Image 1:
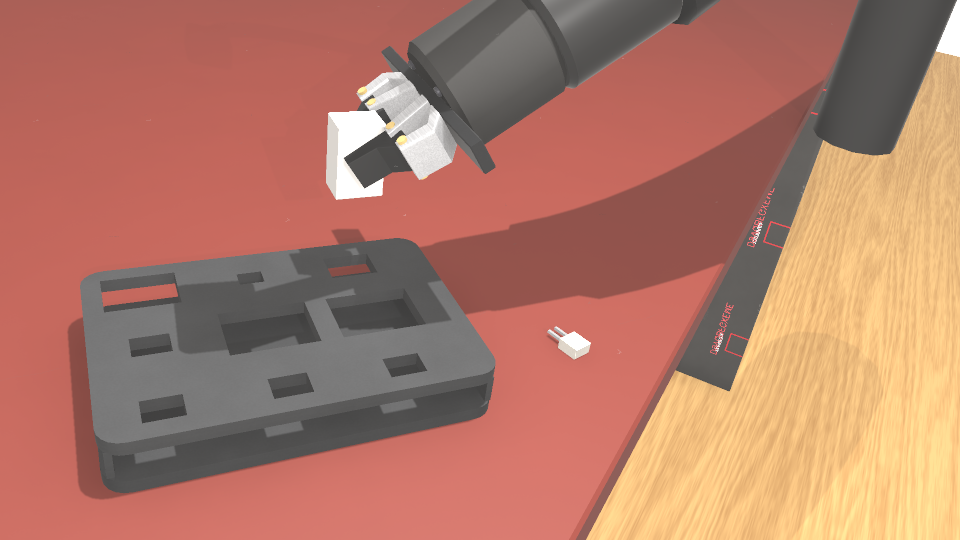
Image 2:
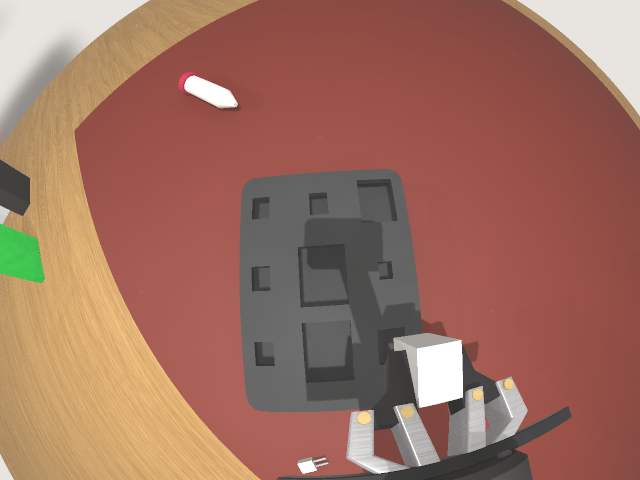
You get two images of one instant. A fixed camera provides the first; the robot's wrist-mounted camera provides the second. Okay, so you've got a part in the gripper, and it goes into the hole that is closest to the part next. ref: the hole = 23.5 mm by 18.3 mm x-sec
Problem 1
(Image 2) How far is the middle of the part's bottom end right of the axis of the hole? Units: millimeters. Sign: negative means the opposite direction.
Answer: 0
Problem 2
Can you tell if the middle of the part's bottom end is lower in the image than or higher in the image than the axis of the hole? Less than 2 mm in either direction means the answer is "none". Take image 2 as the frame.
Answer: none
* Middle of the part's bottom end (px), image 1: (353, 189)
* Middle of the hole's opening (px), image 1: (350, 265)
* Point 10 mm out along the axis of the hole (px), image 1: (350, 248)
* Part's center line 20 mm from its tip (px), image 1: (355, 152)
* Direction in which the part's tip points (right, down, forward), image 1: [-0.13, 0.84, 0.53]
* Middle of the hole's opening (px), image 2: (392, 346)
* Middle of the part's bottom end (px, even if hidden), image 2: (412, 357)
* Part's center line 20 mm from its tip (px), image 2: (426, 365)
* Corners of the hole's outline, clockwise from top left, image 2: (377, 330), (404, 326), (406, 361), (379, 365)
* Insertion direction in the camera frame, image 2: [0.02, 0.27, 0.96]
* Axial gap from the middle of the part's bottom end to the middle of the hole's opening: 44 mm
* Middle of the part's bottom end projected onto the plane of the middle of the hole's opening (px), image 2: (392, 346)
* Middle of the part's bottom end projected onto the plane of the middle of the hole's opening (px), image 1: (349, 265)
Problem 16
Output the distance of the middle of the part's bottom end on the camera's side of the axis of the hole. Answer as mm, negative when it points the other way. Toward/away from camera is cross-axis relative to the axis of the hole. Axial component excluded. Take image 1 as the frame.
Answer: 0
